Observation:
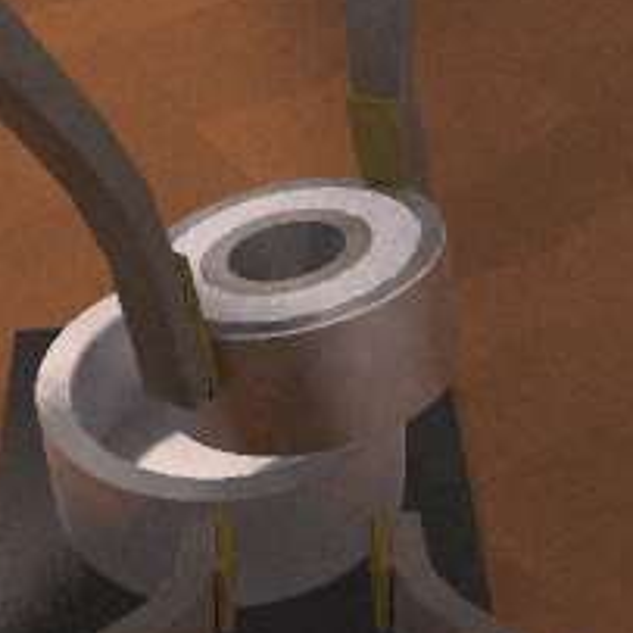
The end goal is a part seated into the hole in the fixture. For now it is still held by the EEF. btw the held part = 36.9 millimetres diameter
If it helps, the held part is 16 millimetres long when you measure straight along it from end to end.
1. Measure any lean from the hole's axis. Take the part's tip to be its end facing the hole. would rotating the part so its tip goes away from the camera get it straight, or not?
yes
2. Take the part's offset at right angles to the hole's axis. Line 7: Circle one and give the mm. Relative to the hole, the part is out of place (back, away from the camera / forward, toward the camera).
Forward, toward the camera, 6 mm
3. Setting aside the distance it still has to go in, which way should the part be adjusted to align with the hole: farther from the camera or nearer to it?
Farther
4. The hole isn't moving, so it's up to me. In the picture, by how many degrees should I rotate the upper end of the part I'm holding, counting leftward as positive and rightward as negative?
-8°
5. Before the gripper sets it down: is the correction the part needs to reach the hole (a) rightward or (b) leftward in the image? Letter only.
b
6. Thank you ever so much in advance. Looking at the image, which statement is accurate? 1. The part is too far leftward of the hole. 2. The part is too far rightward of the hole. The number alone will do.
2
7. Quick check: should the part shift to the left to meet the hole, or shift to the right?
It should shift to the left.
